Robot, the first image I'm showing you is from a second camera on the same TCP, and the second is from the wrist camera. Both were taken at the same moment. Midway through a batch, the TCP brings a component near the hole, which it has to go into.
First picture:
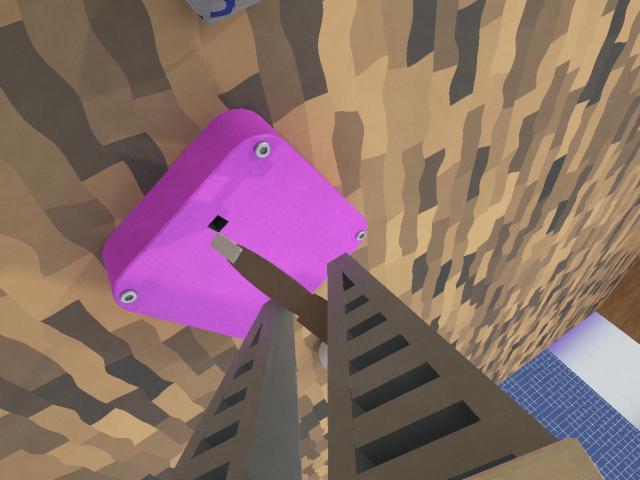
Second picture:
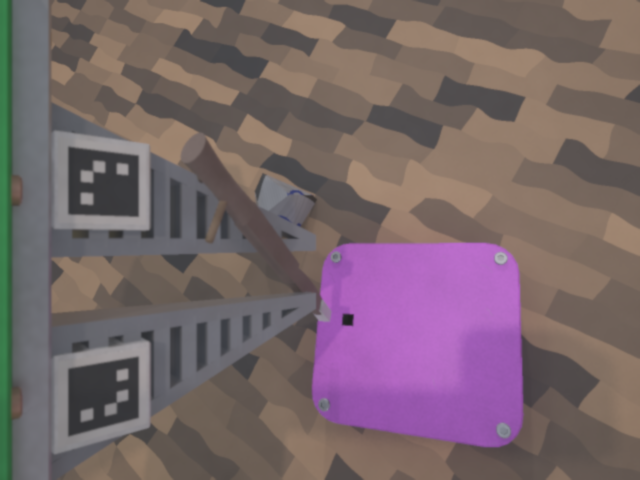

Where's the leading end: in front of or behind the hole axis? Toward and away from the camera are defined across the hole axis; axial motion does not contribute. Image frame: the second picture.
behind
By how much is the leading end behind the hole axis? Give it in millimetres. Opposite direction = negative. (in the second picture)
4.6
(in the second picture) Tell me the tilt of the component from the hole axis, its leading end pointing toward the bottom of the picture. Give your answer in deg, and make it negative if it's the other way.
15.7
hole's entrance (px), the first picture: (218, 224)
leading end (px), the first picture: (219, 241)
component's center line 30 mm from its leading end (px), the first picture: (300, 302)
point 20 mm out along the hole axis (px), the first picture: (247, 273)
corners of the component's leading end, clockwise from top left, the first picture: (217, 231), (228, 237), (220, 250), (209, 245)
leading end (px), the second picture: (325, 316)
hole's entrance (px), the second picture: (347, 319)
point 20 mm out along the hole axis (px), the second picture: (329, 314)
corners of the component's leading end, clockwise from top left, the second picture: (321, 310), (331, 311), (329, 321), (319, 321)
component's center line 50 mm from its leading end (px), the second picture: (266, 241)
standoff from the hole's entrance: 10.3 mm
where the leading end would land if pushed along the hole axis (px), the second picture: (335, 319)
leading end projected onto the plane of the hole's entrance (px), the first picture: (205, 217)
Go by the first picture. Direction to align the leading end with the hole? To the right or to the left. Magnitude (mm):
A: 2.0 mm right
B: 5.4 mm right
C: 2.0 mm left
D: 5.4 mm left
A
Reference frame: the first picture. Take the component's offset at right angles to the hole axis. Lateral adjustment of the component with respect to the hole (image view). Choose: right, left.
Right
